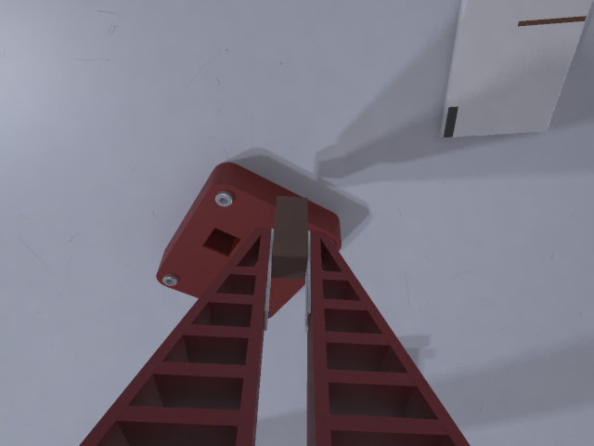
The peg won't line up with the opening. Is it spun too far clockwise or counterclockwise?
It's spun 28° too far counterclockwise.

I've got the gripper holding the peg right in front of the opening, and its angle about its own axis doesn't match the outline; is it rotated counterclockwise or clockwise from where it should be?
It's rotated 28° counterclockwise from where it should be.

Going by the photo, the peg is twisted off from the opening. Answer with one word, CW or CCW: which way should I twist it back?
CW

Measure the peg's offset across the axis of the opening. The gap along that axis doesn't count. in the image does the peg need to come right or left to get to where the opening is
left

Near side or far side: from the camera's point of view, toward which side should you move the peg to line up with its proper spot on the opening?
Far side

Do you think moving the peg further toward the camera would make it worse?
Yes
